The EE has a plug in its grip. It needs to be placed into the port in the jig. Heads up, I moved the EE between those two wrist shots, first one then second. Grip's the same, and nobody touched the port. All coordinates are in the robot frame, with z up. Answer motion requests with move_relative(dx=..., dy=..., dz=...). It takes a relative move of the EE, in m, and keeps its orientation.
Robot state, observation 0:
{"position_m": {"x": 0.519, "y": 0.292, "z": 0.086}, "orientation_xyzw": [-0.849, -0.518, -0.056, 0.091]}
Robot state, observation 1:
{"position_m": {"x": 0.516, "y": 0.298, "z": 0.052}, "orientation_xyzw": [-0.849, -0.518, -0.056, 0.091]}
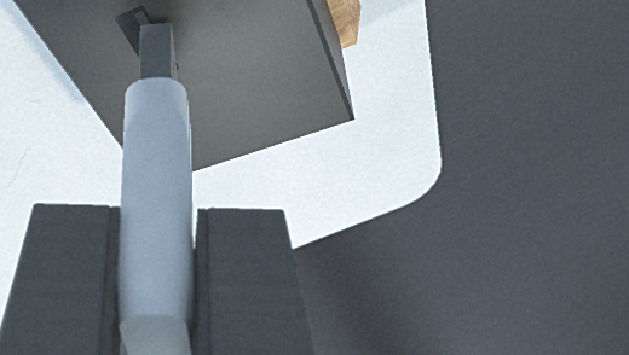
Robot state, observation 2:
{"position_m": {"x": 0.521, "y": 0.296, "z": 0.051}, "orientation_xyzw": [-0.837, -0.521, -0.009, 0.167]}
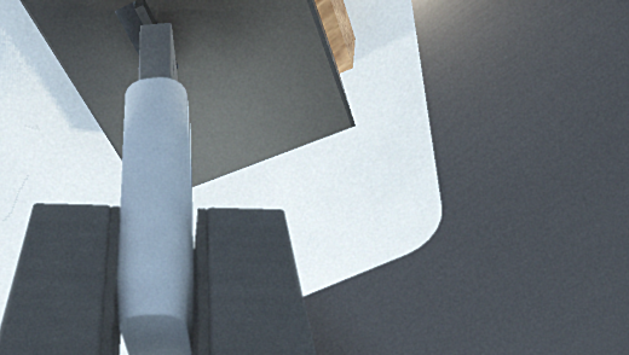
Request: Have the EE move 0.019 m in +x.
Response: move_relative(dx=0.019, dy=0.000, dz=0.000)
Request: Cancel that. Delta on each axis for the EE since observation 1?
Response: {"x": 0.005, "y": -0.002, "z": -0.001}
